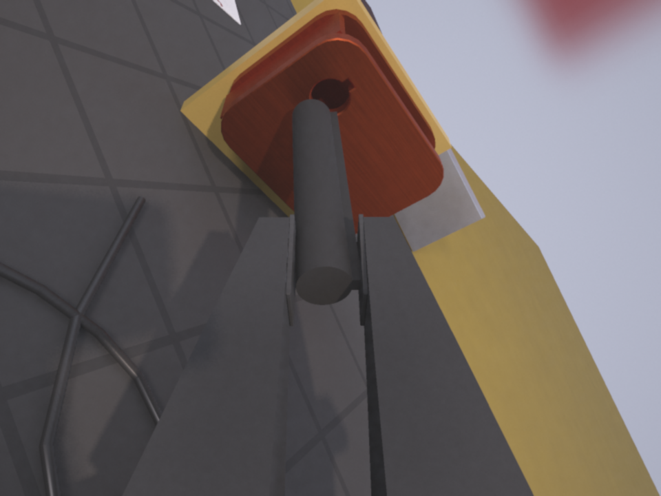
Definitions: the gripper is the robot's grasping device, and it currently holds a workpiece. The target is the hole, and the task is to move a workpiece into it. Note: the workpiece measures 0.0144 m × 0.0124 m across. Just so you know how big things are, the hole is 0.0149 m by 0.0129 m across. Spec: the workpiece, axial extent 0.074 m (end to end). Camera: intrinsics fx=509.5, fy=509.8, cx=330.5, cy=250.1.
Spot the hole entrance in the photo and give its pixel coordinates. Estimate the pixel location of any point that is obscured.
[330, 98]
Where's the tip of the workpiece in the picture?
[311, 117]
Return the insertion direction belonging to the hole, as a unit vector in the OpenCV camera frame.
[-0.01, -0.70, 0.72]
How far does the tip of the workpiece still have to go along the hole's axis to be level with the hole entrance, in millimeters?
8.6 mm
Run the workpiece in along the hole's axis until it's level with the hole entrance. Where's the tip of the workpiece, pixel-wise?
[311, 103]
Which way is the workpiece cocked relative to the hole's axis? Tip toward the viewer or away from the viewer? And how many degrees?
0.4° away
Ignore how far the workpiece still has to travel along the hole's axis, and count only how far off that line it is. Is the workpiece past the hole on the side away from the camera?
Yes
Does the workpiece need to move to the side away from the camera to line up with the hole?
No
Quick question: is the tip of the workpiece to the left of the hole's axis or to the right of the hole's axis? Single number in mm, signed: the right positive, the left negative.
-6.1
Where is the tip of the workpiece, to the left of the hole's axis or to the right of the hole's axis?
Left
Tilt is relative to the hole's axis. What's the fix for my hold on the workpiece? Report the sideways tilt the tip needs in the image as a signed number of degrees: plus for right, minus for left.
3.2°
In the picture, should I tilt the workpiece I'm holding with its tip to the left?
No
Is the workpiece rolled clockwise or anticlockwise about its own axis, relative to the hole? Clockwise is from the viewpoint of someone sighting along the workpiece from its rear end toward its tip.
Clockwise
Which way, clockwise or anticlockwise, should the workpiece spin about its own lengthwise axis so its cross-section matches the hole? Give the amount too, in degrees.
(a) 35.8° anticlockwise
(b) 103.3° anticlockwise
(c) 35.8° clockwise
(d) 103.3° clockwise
a
